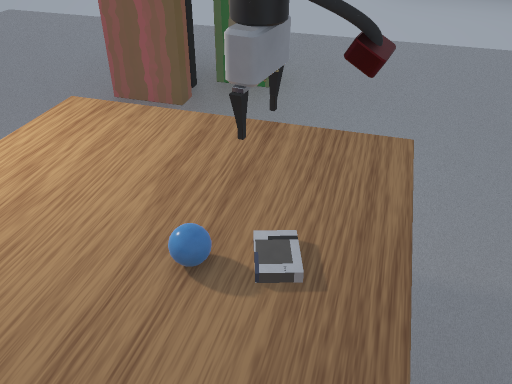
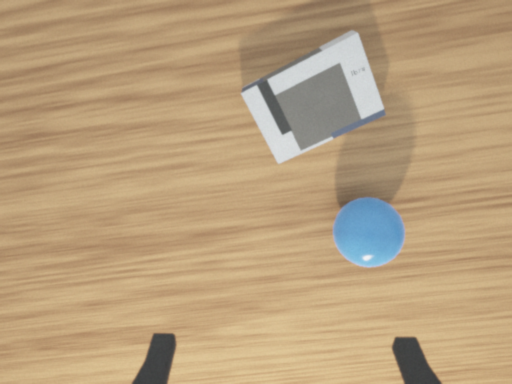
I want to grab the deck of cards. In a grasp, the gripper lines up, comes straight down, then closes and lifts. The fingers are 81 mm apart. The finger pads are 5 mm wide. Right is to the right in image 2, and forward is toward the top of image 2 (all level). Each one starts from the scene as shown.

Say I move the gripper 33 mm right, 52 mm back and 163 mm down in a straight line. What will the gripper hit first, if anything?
The ball

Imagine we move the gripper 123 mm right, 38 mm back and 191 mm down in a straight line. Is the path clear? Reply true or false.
false

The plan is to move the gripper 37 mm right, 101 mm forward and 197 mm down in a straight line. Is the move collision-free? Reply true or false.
false

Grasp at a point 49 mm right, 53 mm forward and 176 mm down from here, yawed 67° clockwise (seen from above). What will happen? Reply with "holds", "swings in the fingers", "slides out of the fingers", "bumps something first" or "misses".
holds

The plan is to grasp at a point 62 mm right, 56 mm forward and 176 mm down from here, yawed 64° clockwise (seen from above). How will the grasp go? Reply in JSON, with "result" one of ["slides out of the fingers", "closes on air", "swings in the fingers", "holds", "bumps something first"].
{"result": "holds"}

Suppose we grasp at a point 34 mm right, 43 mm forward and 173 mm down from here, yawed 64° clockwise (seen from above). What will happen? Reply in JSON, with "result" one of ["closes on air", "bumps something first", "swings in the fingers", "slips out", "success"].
{"result": "success"}

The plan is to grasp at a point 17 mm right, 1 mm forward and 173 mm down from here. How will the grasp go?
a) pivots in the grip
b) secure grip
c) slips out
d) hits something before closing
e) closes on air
c

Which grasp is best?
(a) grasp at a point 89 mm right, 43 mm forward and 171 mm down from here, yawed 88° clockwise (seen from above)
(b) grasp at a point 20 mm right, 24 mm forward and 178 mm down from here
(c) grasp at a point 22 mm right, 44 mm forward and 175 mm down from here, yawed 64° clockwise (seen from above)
(c)

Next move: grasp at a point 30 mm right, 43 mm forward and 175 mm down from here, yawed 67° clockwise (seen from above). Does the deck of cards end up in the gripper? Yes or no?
Yes

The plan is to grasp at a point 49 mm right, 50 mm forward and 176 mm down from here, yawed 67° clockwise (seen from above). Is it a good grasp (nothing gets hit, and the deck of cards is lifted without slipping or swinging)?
Yes
